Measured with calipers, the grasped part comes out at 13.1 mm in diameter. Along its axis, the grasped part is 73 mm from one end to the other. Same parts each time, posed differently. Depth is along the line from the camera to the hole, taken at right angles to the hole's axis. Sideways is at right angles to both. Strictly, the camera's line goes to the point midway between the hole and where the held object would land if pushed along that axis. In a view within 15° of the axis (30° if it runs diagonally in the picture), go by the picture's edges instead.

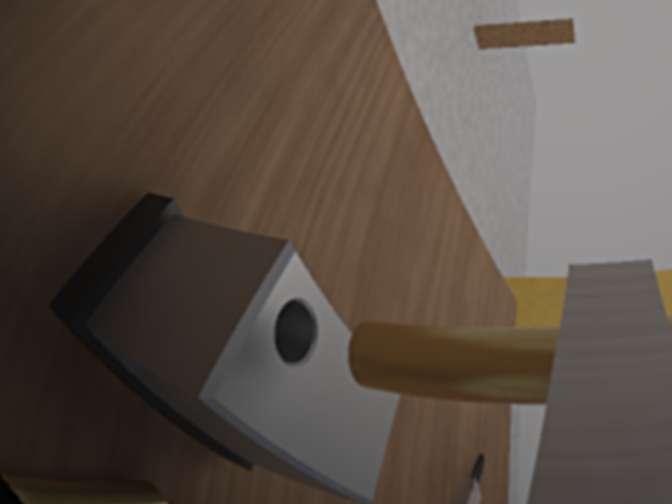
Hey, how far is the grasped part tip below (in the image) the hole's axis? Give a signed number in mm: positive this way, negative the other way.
+1.1

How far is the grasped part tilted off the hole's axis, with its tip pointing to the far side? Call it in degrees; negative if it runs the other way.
+6.0

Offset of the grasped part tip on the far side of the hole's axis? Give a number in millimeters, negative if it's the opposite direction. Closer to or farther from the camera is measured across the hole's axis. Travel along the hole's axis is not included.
-1.2

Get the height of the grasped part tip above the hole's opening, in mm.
17.3 mm

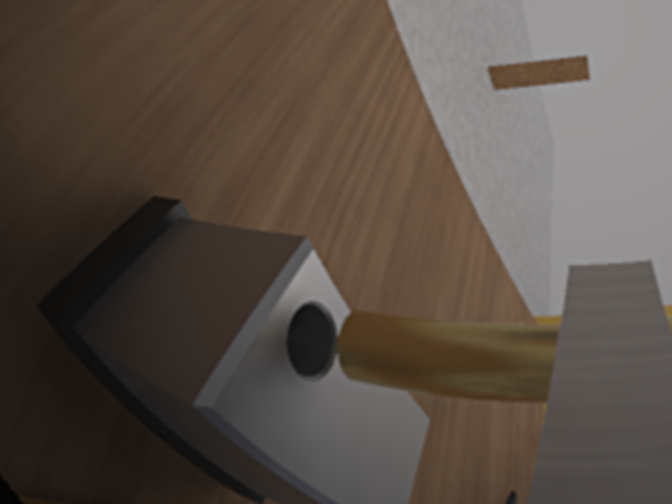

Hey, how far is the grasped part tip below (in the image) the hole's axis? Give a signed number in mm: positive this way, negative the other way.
-0.8

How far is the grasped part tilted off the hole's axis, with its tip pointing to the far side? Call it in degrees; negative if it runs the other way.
-2.8

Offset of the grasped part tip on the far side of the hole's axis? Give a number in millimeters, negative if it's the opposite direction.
+3.2

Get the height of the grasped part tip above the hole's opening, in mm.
7.0 mm

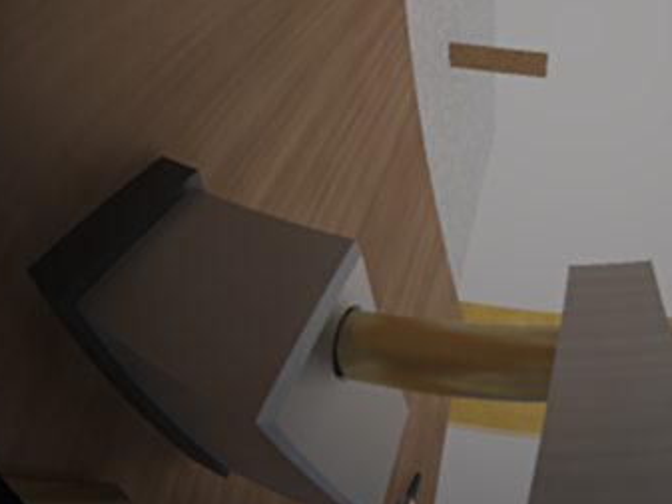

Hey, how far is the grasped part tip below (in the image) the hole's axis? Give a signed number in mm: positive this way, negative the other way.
-0.1

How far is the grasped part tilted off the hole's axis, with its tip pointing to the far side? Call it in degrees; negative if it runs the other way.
+9.5

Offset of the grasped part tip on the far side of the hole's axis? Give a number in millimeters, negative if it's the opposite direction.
0.0

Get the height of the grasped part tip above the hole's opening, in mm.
1.4 mm
